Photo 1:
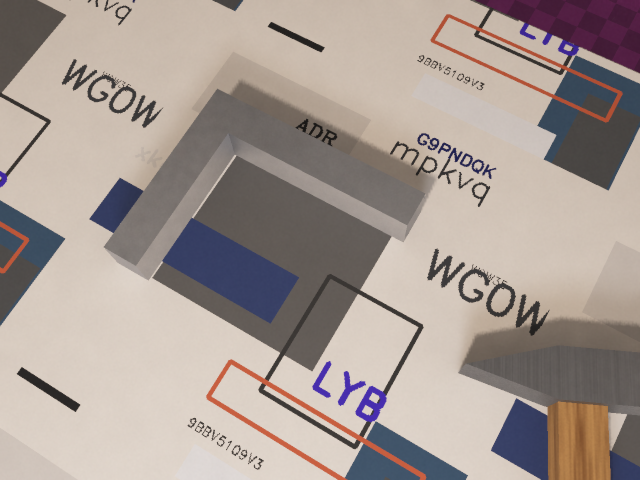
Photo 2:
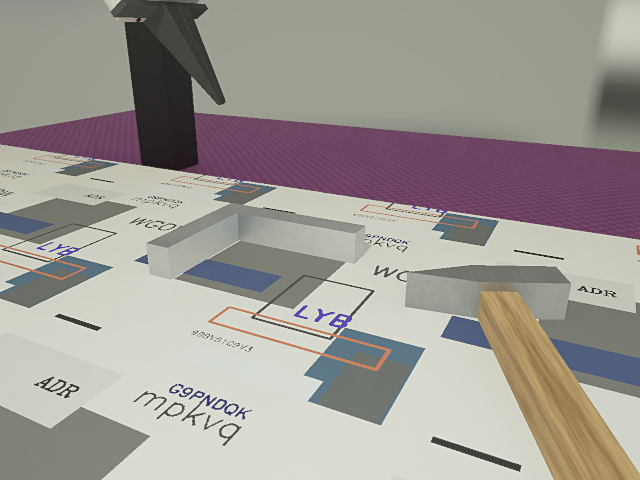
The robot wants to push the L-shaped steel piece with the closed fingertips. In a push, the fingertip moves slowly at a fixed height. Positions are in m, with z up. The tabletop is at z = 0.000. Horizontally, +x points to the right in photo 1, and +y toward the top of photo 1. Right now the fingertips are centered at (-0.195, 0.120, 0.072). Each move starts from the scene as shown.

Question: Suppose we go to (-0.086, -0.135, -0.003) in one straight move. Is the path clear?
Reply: No.

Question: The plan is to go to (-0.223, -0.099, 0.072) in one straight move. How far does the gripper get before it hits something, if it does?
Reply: All the way

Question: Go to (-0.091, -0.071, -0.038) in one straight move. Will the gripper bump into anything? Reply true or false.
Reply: true

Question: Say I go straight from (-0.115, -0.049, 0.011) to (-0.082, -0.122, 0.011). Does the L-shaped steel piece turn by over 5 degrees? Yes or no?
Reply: Yes

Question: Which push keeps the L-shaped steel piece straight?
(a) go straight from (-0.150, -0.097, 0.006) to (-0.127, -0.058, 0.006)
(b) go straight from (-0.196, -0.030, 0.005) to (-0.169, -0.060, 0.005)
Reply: (b)

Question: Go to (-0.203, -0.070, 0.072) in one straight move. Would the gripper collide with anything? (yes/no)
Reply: no

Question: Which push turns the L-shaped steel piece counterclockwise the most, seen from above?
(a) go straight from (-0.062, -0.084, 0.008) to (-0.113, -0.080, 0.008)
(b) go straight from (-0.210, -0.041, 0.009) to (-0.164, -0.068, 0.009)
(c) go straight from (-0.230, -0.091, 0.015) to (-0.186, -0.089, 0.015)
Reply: (c)
